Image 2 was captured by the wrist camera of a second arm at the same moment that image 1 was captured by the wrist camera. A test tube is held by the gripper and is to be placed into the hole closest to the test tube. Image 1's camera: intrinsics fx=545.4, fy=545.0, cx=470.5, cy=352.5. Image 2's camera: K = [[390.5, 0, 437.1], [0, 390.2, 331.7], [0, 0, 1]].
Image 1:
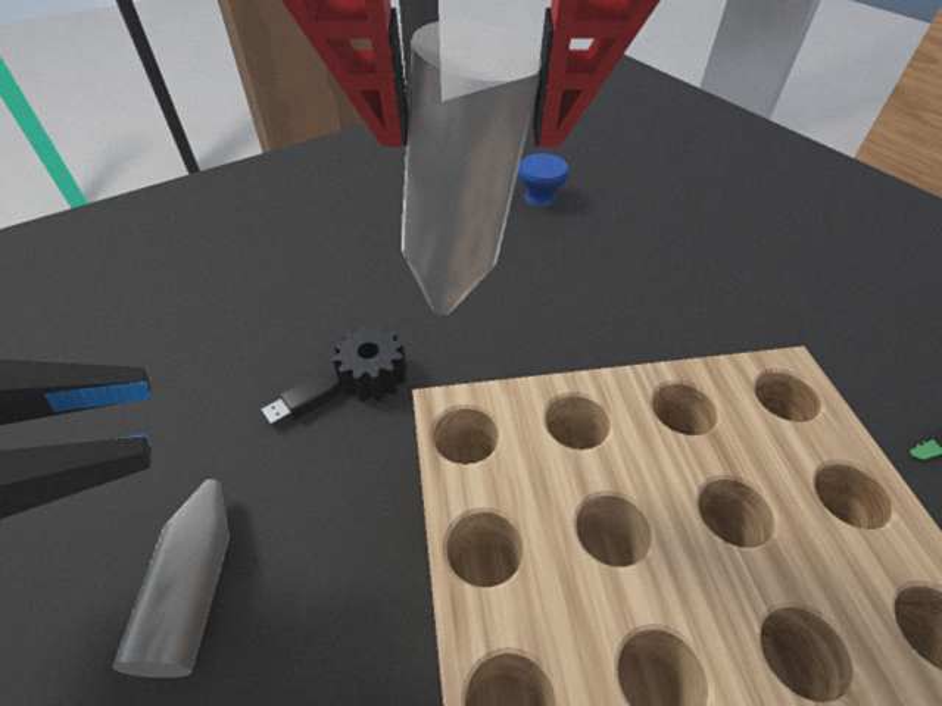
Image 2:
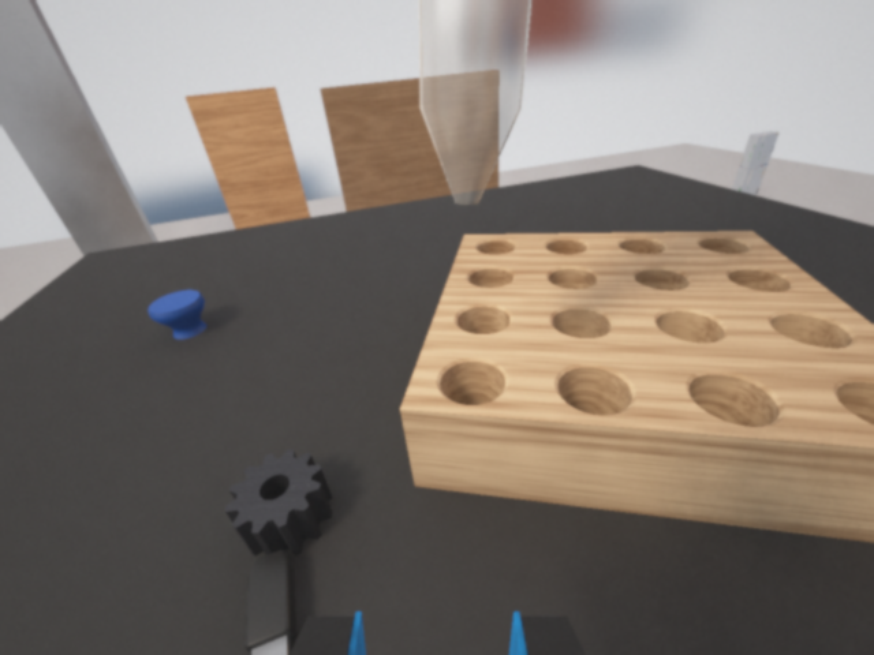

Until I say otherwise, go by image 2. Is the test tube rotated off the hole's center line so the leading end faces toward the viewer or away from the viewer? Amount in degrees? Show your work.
If it were straight, the test tube would be seen about 74° from end-on
It's seen about 80° from end-on
Its top leans 80 - 74 = 6° away from the viewer, so its leading end points toward the viewer
Answer: toward, 6°

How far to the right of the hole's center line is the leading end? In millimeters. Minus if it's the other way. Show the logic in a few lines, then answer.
Leading end at (466, 202), hole at (472, 379)
Gap along the axis ≈ 80.0 mm
Pushed straight in, it lands at (474, 392)
Its miss has a component of 1.9 px to the right
Scale that way ≈ 2.31 px/mm
Offset = 1.9 / 2.31 = 0.8 mm
Answer: +0.8

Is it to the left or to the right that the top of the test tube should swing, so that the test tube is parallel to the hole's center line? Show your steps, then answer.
Leading end at (466, 202)
30 mm back along its center line: (471, 89)
If it were straight, that would be at (462, 89)
The difference has a component of 9.4 px to the right
At about 3.72 px/mm, that's 9.4 / 3.72 = 2.5 mm
Its top leans asin(2.5 / 30) = 5° that way, so its leading end points to the left
Answer: left

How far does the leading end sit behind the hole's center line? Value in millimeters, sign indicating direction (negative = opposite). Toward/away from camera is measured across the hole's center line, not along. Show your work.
Image 2: leading end at (466, 202), hole at (472, 379)
Image 1: leading end at (441, 307), hole at (465, 433)
Let g be the gap along the axis, d the offset away from image 2's camera, and s the offset to the right in image 2
s ≈ 0.8 mm
In image 2 it looks 54.5 mm out along the axis: 0.75 g + 0.66 d = 54.5
In image 1 it looks -8.0 mm across the axis (right is positive): 0.96 d + 0.29 s = -8.0
Solving: g = 80.2 mm, d = -8.6 mm
Answer: -8.6
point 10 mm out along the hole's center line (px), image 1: (465, 420)
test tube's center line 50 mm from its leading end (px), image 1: (460, 173)
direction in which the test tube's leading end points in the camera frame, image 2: [0.00, 0.88, 0.47]
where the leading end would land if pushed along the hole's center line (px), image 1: (447, 439)

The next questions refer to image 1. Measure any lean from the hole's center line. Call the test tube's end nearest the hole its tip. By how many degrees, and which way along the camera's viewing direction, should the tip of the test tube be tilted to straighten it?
3° toward the camera

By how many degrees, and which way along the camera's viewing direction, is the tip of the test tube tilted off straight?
3° away from the camera

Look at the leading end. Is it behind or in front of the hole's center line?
in front

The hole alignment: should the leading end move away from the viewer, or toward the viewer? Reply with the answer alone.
away
